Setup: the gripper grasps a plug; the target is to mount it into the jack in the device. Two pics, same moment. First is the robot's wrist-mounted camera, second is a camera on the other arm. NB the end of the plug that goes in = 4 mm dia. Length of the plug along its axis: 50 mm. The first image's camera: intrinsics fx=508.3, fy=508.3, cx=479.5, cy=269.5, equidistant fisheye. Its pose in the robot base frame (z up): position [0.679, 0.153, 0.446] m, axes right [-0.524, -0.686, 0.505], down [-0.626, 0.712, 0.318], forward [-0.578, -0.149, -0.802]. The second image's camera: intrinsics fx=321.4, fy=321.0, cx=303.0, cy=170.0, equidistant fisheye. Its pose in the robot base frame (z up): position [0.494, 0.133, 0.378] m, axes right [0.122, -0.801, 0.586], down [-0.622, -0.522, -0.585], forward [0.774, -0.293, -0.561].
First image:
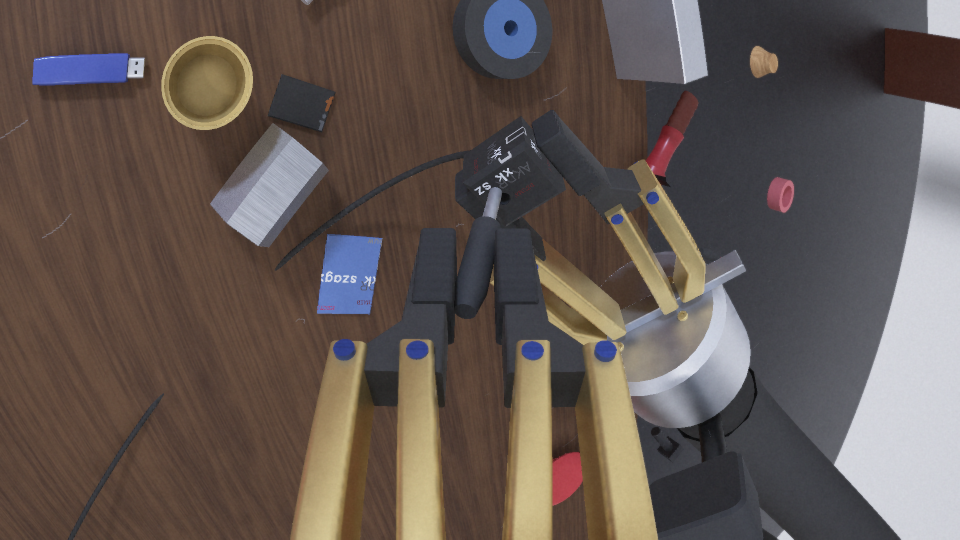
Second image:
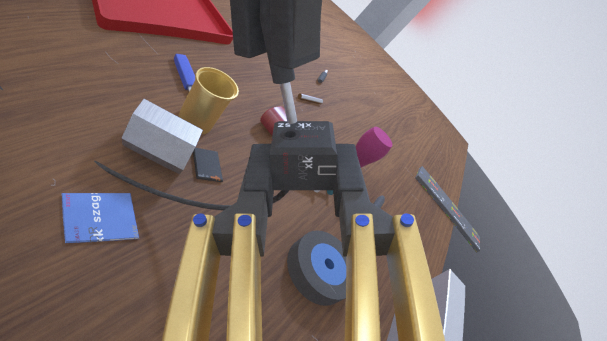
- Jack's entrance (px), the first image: (503, 198)
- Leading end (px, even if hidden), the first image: (496, 191)
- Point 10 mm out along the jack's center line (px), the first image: (504, 217)
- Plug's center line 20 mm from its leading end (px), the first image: (485, 232)
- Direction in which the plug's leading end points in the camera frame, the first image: [0.17, -0.69, 0.70]
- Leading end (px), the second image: (292, 122)
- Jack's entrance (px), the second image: (290, 134)
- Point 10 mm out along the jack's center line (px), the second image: (289, 111)
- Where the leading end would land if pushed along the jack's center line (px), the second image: (292, 127)
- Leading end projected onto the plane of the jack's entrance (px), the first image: (495, 187)
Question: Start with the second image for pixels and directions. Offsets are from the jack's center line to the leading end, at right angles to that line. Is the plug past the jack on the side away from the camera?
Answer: Yes
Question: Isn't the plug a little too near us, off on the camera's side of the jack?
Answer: No
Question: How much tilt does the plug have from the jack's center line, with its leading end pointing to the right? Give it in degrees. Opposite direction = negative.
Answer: 9
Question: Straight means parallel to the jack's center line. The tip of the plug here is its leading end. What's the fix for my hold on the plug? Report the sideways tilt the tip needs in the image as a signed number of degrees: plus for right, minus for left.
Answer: -9°
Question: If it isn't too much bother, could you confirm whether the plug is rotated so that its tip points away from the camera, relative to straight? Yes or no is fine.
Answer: No
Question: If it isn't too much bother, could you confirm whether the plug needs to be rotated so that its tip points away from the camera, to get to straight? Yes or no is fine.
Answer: Yes
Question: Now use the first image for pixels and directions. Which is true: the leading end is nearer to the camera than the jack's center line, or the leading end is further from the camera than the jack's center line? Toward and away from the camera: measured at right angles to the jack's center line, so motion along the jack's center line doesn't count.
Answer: Nearer
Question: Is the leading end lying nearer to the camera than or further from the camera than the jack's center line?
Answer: Nearer
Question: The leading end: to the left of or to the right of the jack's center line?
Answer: Left
